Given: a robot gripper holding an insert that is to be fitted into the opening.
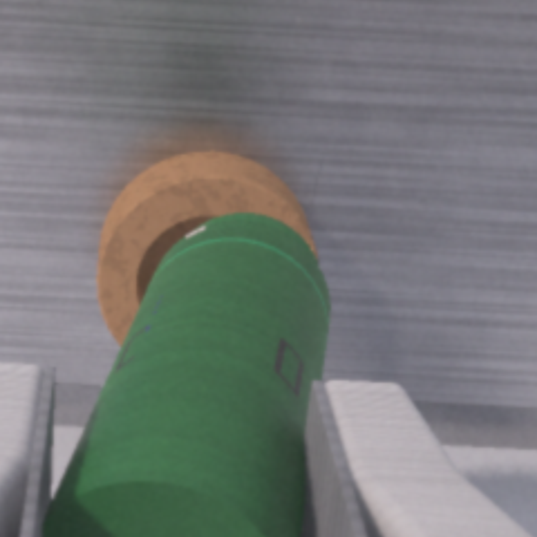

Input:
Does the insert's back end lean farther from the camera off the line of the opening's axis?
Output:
No
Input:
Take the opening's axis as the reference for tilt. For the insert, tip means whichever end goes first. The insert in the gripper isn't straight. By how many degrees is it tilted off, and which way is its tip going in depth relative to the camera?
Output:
2°, tip away from the camera
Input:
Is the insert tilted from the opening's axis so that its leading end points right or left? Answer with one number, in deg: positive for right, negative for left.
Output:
10
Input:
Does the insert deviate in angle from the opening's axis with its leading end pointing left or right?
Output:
Right
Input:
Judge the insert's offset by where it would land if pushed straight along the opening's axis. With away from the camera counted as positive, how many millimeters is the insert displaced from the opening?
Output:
-10.8 mm
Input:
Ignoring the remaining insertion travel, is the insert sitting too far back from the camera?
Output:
No.
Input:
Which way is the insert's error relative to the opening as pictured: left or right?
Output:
Right
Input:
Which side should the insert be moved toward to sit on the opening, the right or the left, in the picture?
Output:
left
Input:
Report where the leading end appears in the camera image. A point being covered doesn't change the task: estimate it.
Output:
[246, 283]
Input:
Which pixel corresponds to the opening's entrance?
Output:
[208, 285]
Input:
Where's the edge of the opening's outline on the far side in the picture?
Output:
[218, 350]
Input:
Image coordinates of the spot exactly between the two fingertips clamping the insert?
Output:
[175, 475]
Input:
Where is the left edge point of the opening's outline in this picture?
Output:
[137, 296]
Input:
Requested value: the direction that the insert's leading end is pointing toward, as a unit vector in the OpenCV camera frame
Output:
[0.19, -0.50, 0.84]
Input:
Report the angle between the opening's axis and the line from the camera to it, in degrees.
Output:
22
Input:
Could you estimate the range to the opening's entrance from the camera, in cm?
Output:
19.1 cm
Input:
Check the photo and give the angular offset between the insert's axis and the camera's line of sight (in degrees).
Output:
22
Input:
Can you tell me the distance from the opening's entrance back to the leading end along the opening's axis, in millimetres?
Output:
27.7
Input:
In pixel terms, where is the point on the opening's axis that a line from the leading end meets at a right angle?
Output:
[218, 369]
